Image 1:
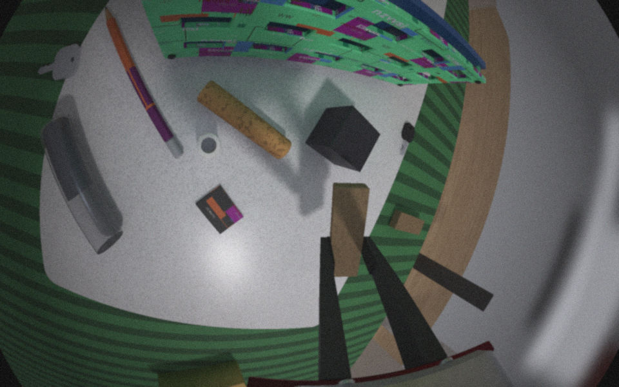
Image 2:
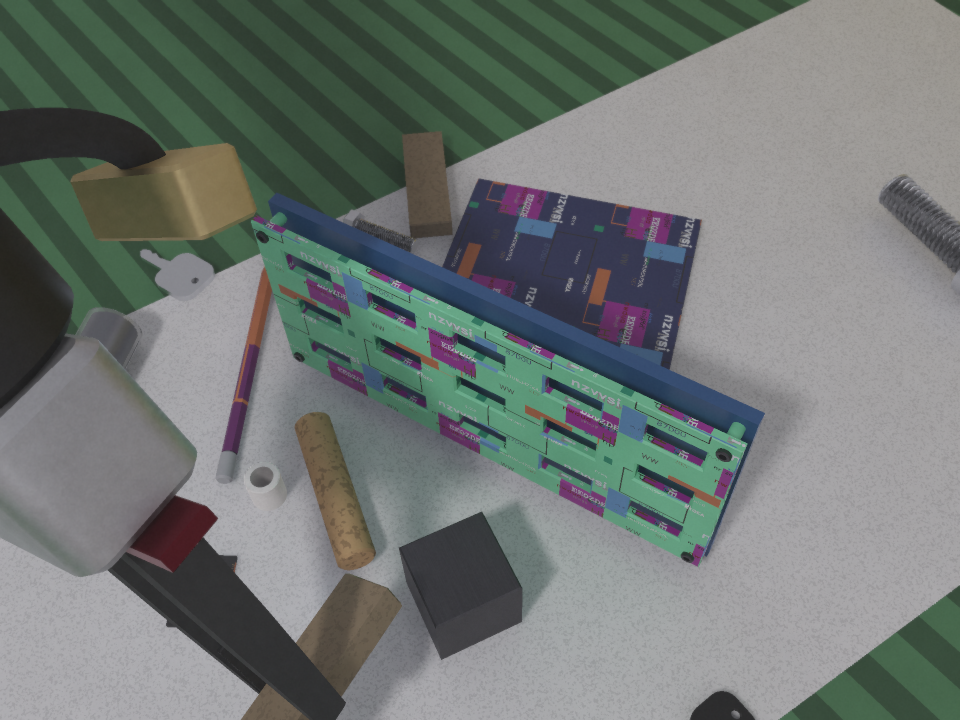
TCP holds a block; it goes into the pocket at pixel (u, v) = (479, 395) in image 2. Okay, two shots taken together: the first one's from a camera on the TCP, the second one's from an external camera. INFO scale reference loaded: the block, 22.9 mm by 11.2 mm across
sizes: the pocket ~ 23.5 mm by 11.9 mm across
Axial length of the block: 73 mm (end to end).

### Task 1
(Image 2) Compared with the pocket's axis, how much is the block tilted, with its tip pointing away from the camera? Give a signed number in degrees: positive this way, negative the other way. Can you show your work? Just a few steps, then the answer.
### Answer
If it were straight, the block would be seen about 75° from end-on
It's seen about 76° from end-on
Its rear end leans 76 - 75 = 1° away from the camera, so its tip points toward the camera
So: -1

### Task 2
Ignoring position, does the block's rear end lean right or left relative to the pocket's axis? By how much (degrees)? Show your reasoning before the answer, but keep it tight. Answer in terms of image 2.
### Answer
Tip at (374, 587)
50 mm back along its center line: (291, 708)
If it were straight, that would be at (290, 707)
The difference has a component of 0.9 px right
At about 2.93 px/mm, that's 0.9 / 2.93 = 0.3 mm
Its rear end leans asin(0.3 / 50) = 0° that way
So: 0°

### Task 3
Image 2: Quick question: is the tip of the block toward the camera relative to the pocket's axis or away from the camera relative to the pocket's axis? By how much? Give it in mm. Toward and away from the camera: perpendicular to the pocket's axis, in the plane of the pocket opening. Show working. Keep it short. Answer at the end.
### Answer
Image 2: tip at (374, 587), pocket at (479, 395)
Image 1: tip at (351, 184), pocket at (353, 46)
Let g be the gap along the axis, d the offset away from image 2's camera, and s the offset to the right in image 2
s ≈ 9.9 mm
In image 2 it looks 79.8 mm out along the axis: 0.89 g + 0.46 d - 0.01 s = 79.8
In image 1 it looks 1.2 mm across the axis (right is positive): -0.86 d + 0.52 s = 1.2
Solving: g = 87.4 mm, d = 4.6 mm
So: away, 4.6 mm

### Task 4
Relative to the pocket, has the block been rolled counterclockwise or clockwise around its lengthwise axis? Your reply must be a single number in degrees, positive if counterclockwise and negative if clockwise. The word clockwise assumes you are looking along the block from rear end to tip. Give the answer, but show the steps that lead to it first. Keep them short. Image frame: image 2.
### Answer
Across its tip, its midline runs from (367, 580) to (381, 595)
Matched to the pocket, that would run from (372, 582) to (376, 592)
So it's rolled about 28° counterclockwise
So: 28

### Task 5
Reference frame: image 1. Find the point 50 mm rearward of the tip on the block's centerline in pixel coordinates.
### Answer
(344, 249)

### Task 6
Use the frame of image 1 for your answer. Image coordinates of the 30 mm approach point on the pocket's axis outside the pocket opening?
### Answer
(353, 93)

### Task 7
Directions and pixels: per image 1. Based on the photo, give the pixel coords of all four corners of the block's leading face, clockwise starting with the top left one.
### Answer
(334, 182), (364, 183), (368, 187), (336, 186)

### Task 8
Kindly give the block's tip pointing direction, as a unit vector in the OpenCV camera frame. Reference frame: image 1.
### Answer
[0.02, -0.95, -0.31]

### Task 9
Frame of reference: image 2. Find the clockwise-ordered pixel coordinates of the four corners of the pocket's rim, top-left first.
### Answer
(454, 375), (504, 399), (504, 415), (455, 391)

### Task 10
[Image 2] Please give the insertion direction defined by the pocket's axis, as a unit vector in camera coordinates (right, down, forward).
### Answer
[0.52, -0.70, 0.48]

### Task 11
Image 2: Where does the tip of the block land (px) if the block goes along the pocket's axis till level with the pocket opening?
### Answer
(496, 413)

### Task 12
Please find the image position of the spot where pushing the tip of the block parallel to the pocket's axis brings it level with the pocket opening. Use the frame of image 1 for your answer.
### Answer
(355, 52)

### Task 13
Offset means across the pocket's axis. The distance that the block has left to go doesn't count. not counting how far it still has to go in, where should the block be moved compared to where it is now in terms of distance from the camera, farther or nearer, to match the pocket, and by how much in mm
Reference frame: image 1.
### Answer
nearer, 10.9 mm
